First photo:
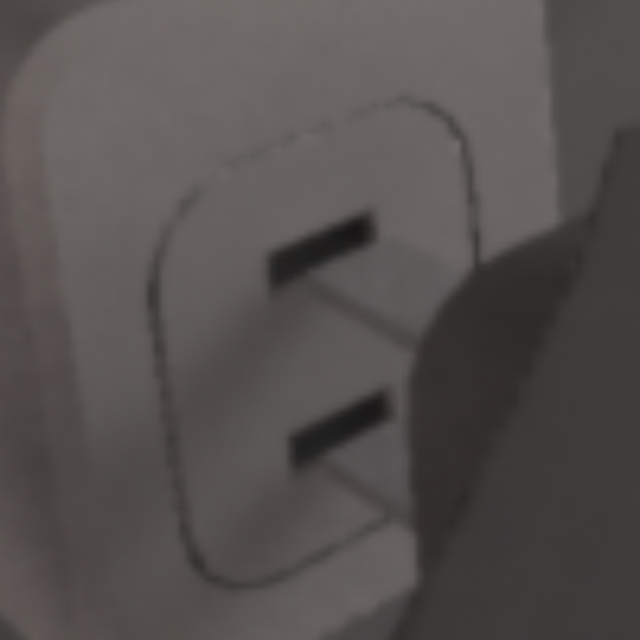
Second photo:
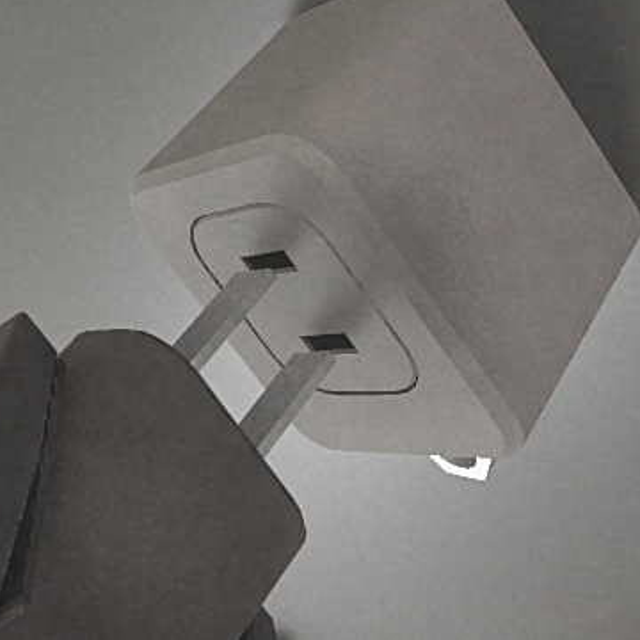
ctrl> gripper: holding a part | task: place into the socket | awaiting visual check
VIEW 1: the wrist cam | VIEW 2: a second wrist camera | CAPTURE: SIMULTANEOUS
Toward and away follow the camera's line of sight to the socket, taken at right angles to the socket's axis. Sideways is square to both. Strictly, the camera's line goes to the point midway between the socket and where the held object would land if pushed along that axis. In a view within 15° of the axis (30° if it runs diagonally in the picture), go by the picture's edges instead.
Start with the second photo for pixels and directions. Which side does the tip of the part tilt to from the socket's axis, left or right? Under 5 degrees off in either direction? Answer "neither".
neither
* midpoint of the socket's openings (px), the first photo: (333, 343)
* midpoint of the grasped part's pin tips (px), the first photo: (355, 353)
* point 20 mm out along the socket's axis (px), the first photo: (535, 463)
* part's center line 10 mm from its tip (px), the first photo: (454, 412)
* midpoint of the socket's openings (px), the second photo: (298, 304)
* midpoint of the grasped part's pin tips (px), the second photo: (287, 314)
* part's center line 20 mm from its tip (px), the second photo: (187, 438)
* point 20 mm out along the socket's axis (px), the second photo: (202, 428)
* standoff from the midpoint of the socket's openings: 1.9 mm
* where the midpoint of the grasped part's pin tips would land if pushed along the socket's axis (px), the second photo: (296, 303)
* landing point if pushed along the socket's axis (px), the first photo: (338, 343)
